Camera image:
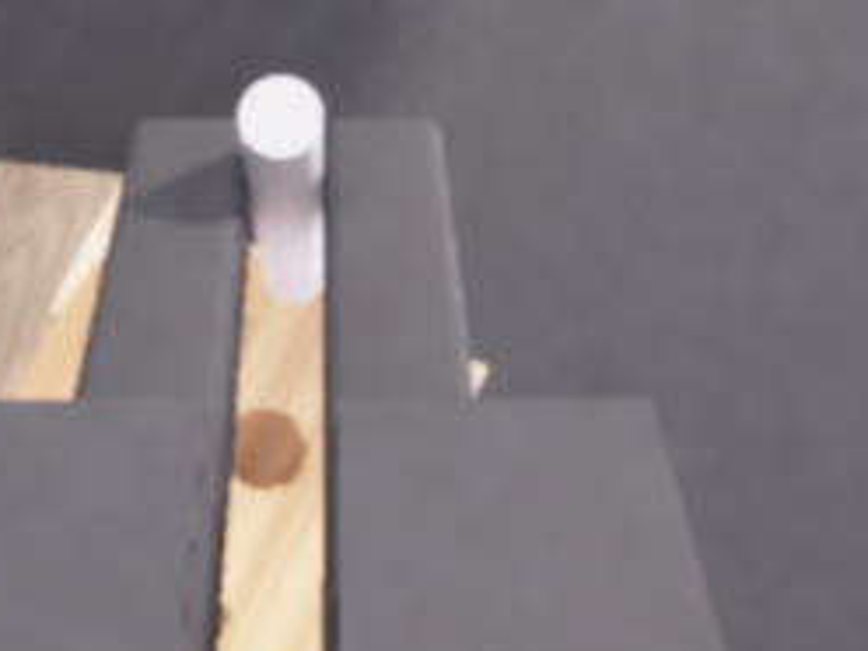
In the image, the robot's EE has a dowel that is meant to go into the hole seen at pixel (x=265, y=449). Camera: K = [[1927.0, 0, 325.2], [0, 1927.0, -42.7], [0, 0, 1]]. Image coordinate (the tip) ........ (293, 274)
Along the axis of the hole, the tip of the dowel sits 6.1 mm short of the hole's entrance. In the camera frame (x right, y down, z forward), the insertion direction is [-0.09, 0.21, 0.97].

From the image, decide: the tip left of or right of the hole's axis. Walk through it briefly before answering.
Tip at (293, 274), hole at (265, 449)
Gap along the axis ≈ 6.1 mm
Pushed straight in, it lands at (289, 277)
Its miss has a component of 23.3 px right
Scale that way ≈ 8.79 px/mm
Offset = 23.3 / 8.79 = 2.7 mm
Final answer: Right

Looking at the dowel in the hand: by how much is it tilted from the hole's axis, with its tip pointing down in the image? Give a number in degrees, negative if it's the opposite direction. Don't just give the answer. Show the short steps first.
Tip at (293, 274)
50 mm back along its center line: (284, 162)
If it were straight, that would be at (336, 243)
The difference has a component of 81.4 px up in the image
At about 11.56 px/mm, that's 81.4 / 11.56 = 7.0 mm
Its back end leans asin(7.0 / 50) = 8° that way, so its tip points down in the image
Final answer: 8

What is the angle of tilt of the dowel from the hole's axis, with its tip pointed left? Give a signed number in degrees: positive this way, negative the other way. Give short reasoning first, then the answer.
Tip at (293, 274)
50 mm back along its center line: (284, 162)
If it were straight, that would be at (336, 243)
The difference has a component of 51.4 px left
At about 11.48 px/mm, that's 51.4 / 11.48 = 4.5 mm
Its back end leans asin(4.5 / 50) = 5° that way, so its tip points right
Final answer: -5

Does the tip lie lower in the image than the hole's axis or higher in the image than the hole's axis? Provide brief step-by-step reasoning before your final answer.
Tip at (293, 274), hole at (265, 449)
Gap along the axis ≈ 6.1 mm
Pushed straight in, it lands at (289, 277)
Its miss has a component of 171.6 px up in the image
Scale that way ≈ 9.0 px/mm
Offset = 171.6 / 9.0 = 19.1 mm
Final answer: Higher

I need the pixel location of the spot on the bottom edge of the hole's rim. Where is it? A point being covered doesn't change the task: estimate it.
(264, 490)

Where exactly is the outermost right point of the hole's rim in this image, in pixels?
(304, 449)

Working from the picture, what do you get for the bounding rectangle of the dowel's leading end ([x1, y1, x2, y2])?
[263, 245, 323, 304]

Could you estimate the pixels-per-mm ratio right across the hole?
8.9

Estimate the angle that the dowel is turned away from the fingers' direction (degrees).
40

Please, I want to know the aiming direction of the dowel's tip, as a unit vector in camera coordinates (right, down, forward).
[0.00, 0.35, 0.94]

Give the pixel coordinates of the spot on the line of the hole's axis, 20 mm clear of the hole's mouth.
(276, 456)

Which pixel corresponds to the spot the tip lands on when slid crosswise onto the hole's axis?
(268, 451)
